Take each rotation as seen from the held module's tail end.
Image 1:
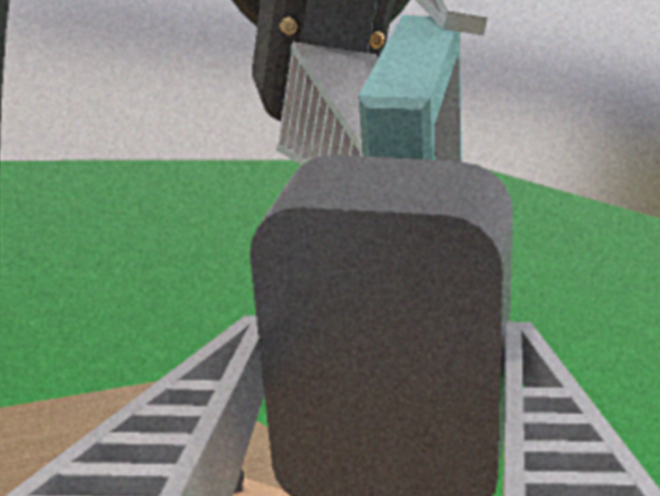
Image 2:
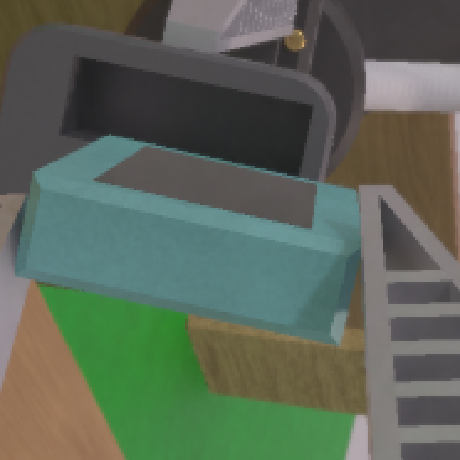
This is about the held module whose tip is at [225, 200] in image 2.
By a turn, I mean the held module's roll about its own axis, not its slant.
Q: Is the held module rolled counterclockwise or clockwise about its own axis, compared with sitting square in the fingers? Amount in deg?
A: clockwise, 14°
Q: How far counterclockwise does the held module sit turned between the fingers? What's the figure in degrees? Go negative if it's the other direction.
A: -14
